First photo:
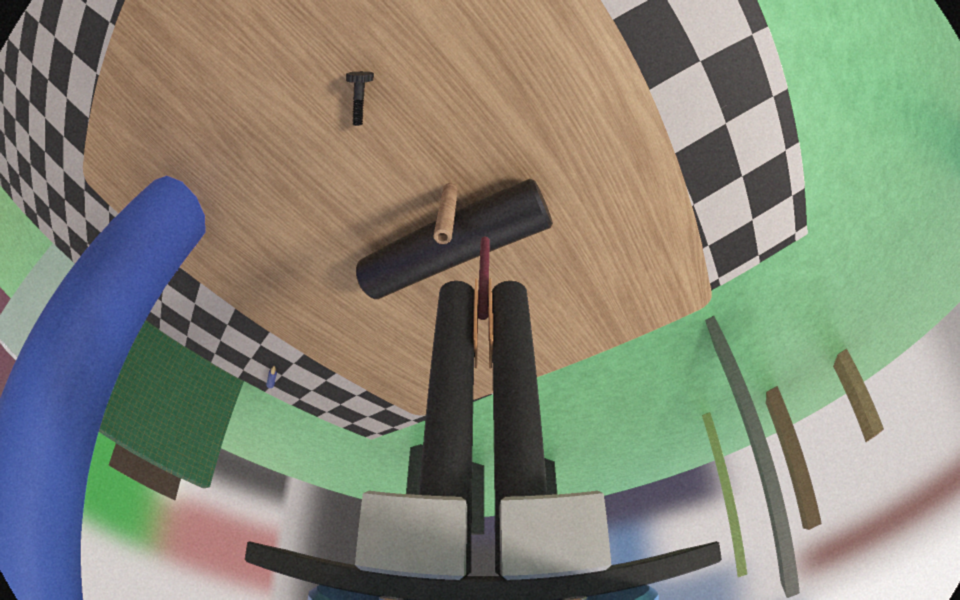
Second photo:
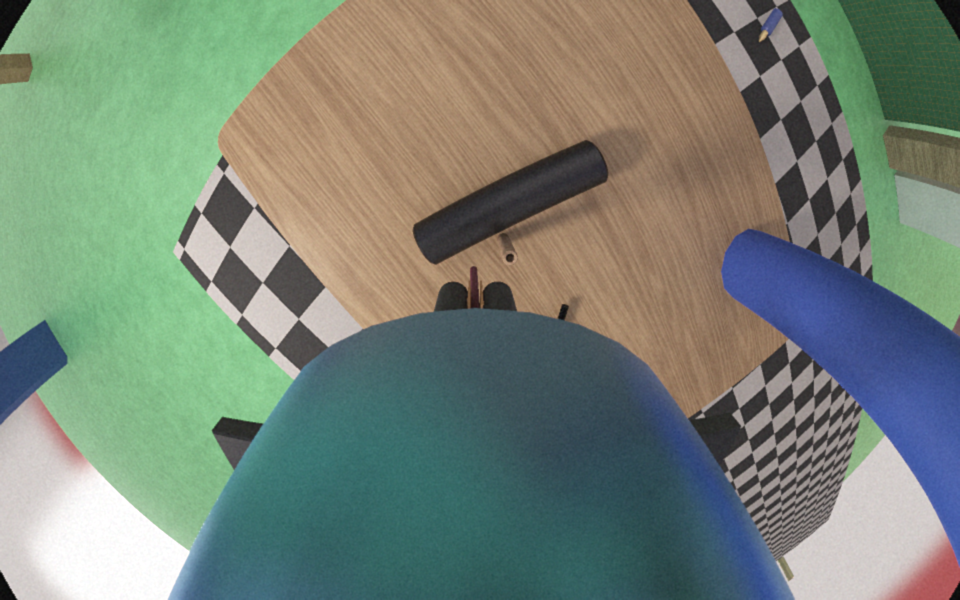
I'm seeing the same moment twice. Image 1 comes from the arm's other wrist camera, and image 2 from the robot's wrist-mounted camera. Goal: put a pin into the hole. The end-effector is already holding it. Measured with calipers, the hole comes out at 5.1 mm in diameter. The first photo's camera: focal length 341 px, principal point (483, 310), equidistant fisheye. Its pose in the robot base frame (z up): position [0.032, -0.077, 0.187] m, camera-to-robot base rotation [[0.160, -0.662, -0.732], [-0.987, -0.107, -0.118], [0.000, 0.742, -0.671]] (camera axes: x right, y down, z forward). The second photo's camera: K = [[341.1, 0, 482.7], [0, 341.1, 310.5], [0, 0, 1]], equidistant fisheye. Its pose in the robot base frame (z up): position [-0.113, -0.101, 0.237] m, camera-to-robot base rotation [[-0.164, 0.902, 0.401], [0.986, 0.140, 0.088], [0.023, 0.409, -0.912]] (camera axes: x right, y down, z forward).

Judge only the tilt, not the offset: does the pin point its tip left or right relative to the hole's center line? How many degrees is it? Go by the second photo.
0°
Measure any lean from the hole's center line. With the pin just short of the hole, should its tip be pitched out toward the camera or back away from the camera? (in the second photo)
Back away from the camera
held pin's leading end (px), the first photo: (485, 240)
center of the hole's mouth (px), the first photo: (442, 237)
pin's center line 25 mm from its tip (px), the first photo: (484, 272)
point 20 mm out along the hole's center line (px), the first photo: (438, 263)
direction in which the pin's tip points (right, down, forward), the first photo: [0.02, -0.68, 0.73]
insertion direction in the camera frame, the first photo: [0.00, -0.74, 0.67]
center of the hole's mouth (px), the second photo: (510, 258)
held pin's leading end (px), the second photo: (473, 269)
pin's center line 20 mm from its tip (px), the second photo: (474, 284)
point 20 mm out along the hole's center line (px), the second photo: (514, 268)
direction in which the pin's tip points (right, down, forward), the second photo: [-0.04, -0.49, 0.87]
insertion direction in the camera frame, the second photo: [-0.02, -0.41, 0.91]
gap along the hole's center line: 8.4 mm
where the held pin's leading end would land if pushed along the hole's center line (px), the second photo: (473, 265)
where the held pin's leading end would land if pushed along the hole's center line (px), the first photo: (485, 229)
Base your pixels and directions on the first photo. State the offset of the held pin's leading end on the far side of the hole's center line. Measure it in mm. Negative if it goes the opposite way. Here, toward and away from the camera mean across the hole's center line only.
-6.2
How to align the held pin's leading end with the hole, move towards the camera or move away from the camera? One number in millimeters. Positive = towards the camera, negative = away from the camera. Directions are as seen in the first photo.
-6.2
